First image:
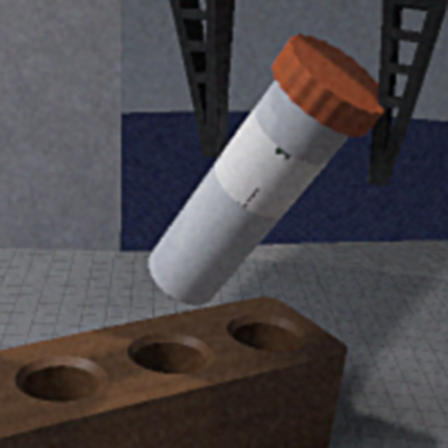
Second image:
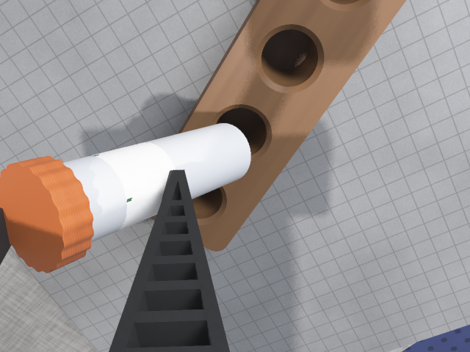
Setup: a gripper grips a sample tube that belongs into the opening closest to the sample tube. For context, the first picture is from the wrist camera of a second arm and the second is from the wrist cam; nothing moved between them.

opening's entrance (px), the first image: (170,352)
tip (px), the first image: (180,277)
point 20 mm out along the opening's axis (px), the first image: (174,289)
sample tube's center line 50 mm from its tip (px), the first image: (281,147)
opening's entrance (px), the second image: (240,134)
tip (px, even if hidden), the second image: (227,151)
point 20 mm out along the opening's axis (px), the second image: (238,153)
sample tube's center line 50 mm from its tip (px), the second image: (114,190)
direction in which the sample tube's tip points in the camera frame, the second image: [0.58, -0.25, 0.78]
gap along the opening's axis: 25.3 mm
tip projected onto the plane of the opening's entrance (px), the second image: (232,128)
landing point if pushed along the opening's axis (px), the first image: (176,359)
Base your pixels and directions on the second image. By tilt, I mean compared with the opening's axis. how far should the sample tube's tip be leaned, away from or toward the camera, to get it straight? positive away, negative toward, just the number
-3°
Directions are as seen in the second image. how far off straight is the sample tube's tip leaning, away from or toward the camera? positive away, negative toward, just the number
+3°
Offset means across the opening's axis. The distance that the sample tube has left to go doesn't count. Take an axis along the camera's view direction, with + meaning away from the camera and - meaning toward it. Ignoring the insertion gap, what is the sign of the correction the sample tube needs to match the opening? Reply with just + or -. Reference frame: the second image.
+
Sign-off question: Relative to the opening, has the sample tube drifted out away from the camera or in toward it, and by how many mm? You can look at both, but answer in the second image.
In toward the camera, 2.4 mm
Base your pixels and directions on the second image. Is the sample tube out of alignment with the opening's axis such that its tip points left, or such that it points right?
right
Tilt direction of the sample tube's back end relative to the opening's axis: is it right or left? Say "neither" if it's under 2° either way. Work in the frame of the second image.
left
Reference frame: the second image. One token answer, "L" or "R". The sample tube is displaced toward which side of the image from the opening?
L
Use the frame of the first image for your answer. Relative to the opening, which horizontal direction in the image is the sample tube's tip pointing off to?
Left
